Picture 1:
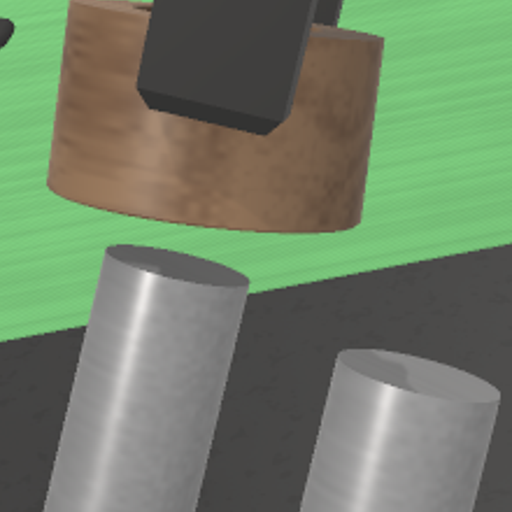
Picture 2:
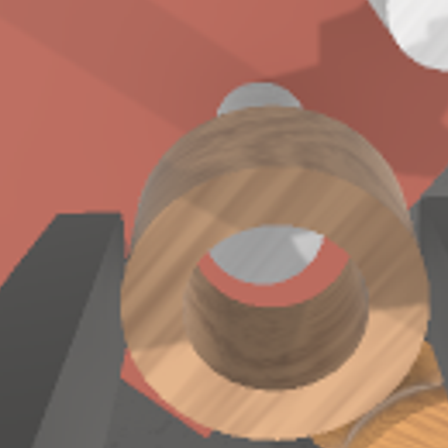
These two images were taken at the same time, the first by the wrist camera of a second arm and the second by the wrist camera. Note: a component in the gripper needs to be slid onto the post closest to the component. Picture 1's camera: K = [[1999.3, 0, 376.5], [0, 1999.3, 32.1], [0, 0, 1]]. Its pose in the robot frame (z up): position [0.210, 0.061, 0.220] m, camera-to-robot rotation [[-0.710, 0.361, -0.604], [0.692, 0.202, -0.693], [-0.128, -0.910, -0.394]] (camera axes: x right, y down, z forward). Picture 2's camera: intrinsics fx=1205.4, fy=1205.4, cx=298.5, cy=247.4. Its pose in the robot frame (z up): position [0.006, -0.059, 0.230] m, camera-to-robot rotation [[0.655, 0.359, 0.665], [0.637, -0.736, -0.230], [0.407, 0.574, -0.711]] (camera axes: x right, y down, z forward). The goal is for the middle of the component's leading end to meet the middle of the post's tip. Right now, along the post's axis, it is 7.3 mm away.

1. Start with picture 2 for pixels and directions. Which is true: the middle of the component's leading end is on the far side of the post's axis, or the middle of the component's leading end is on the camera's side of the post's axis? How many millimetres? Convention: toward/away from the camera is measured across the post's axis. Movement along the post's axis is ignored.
1.4 mm to the camera's side
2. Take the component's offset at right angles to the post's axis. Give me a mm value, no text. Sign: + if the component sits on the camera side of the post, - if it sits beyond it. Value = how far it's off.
1.4
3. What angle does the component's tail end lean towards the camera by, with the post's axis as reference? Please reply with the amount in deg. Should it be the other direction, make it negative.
-6
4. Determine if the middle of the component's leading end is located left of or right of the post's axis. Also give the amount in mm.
1.1 mm right
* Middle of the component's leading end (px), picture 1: (204, 203)
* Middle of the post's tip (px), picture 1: (178, 265)
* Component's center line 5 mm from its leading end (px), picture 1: (210, 156)
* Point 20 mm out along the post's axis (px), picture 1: (221, 83)
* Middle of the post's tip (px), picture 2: (263, 226)
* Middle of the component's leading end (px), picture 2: (272, 234)
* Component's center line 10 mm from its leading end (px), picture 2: (273, 270)
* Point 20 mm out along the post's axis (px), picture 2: (264, 281)
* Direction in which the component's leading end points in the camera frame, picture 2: [-0.04, -0.43, 0.90]
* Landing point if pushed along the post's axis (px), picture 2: (271, 216)
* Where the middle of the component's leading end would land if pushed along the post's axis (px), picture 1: (188, 270)
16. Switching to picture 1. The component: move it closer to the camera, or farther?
Farther
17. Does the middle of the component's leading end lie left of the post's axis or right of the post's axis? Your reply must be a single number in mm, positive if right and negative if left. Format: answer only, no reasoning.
1.2
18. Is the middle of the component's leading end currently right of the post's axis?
Yes
